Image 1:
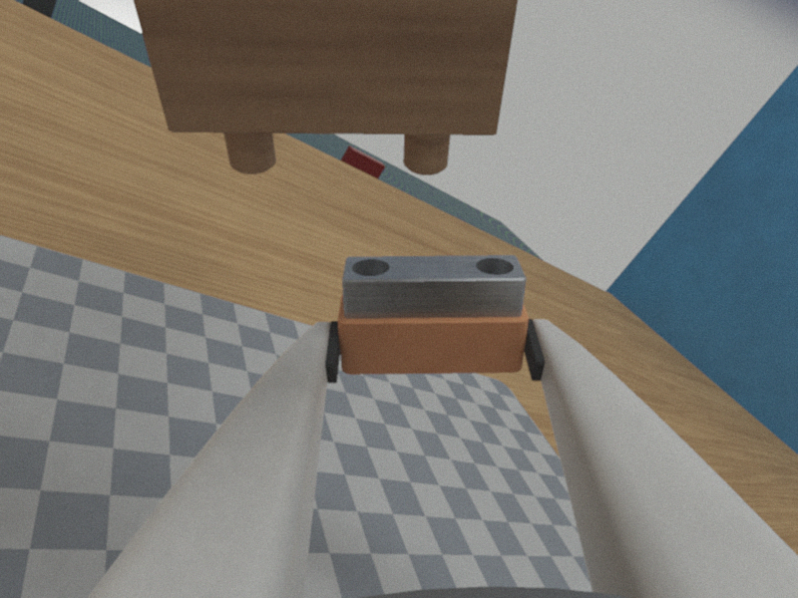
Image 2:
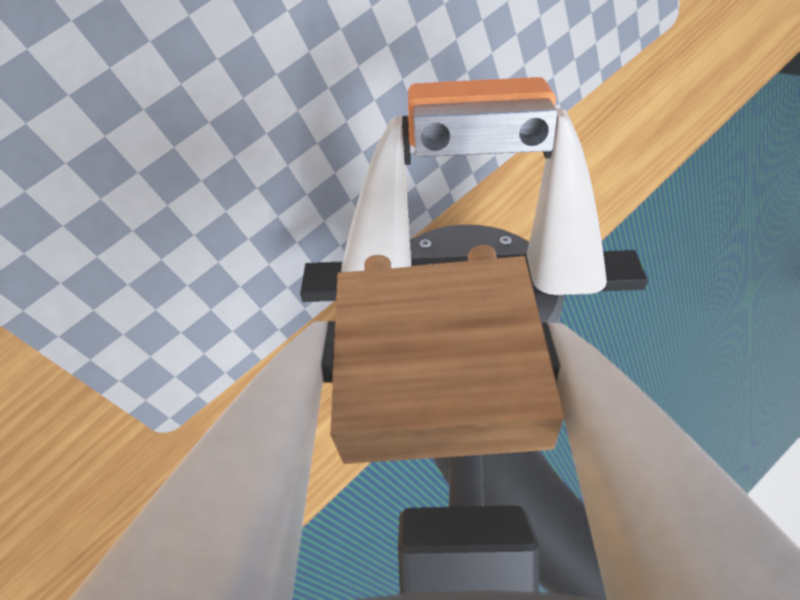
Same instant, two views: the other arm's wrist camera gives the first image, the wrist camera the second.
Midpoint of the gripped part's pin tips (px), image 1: [340, 165]
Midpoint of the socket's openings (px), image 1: [432, 266]
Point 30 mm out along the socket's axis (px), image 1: [436, 127]
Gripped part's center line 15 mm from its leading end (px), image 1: [335, 69]
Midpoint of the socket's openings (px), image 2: [484, 134]
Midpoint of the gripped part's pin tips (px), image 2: [429, 257]
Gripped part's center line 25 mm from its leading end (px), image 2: [436, 336]
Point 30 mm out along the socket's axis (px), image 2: [498, 185]
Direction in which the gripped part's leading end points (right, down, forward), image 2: [-0.04, -0.78, 0.62]
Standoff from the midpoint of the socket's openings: 28.7 mm
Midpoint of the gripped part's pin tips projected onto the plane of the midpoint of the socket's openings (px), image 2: [426, 203]
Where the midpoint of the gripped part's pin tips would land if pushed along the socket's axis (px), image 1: [349, 317]
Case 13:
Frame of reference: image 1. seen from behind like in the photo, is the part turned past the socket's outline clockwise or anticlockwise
anticlockwise
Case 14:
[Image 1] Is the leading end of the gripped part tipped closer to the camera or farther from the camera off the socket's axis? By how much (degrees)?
12° farther
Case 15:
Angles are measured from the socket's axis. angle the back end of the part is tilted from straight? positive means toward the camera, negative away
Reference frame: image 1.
+12°
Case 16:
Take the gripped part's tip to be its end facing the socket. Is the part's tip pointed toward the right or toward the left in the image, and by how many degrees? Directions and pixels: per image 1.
Toward the left, 2°
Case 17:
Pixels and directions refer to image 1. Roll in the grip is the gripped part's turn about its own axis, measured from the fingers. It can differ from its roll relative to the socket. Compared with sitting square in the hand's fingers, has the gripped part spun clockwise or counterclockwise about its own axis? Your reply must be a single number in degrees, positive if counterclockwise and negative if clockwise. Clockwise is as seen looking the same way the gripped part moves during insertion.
5
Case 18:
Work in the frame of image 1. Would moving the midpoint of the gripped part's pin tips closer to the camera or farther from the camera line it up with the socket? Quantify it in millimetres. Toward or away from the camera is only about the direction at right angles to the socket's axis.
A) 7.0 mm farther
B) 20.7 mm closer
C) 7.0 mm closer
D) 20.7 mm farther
D
